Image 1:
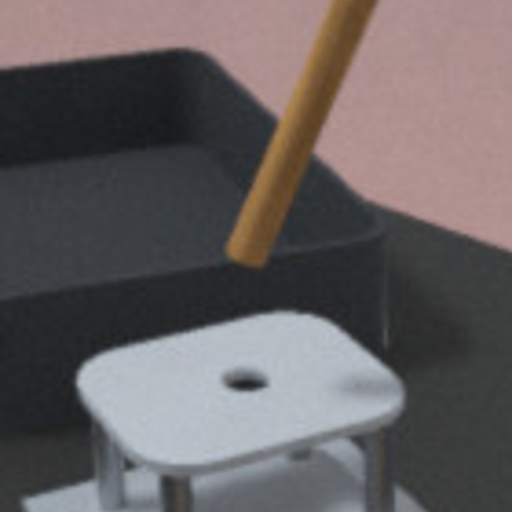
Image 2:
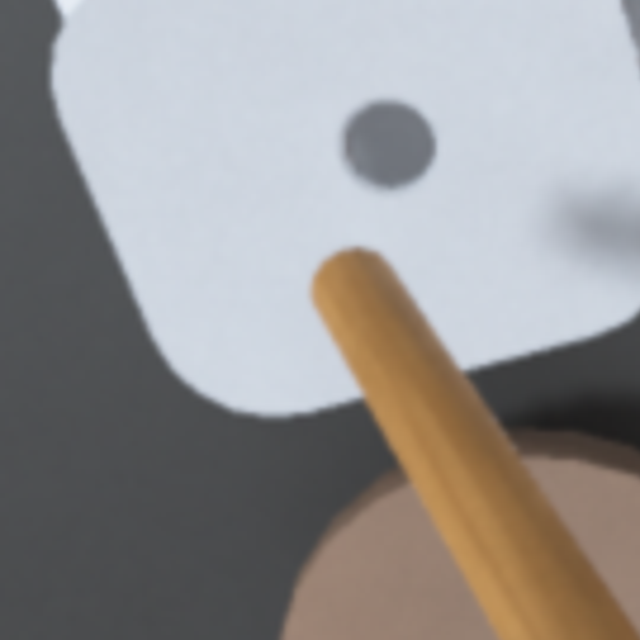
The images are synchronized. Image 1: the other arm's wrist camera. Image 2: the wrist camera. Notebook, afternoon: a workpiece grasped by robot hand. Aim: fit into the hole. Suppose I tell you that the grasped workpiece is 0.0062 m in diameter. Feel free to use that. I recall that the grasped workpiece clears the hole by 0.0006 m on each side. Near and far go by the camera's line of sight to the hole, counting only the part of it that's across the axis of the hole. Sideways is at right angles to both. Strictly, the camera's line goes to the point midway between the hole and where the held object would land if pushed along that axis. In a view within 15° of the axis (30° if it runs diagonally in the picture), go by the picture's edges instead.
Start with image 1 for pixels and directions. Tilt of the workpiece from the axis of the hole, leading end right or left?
Left
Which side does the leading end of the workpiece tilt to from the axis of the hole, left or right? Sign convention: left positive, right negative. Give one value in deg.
23
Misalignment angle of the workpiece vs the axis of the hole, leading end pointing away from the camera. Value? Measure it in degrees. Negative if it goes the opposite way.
2
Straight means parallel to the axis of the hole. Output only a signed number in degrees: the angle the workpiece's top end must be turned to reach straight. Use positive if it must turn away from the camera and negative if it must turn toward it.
2
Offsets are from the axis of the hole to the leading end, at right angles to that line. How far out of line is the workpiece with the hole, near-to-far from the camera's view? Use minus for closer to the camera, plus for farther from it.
-3 mm
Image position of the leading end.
(245, 256)
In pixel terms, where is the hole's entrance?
(247, 378)
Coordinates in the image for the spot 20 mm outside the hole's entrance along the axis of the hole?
(243, 265)
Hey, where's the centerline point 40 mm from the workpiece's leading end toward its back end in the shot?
(346, 20)
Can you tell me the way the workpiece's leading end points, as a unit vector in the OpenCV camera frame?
[-0.37, 0.82, 0.43]
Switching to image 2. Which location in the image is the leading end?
(353, 287)
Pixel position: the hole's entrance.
(390, 147)
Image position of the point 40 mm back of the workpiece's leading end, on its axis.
(552, 610)
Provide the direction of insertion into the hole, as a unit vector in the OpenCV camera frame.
[-0.01, -0.39, 0.92]
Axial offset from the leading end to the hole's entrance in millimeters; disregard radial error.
23 mm
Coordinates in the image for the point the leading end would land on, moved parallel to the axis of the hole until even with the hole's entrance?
(389, 183)
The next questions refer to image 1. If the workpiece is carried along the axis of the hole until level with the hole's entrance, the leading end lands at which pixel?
(249, 387)
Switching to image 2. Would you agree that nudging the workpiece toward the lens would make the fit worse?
No
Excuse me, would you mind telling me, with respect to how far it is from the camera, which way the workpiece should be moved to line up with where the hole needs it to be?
Nearer the camera
